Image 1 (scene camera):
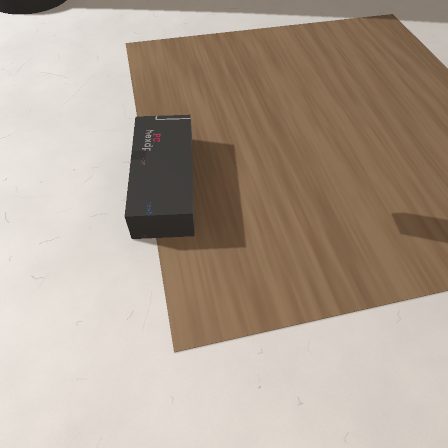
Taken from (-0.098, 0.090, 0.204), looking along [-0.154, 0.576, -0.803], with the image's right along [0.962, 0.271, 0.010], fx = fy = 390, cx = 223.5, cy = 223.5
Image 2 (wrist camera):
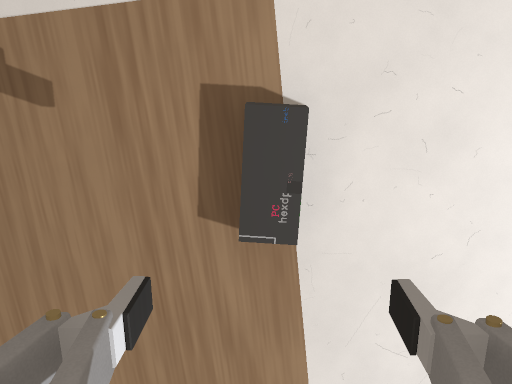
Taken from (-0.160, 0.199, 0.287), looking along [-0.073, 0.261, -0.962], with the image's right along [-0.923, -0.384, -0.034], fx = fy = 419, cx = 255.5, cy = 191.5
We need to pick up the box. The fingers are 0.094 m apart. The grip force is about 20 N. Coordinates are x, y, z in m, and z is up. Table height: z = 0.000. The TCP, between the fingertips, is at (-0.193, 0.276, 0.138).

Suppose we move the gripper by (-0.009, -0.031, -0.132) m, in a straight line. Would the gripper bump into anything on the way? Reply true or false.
false
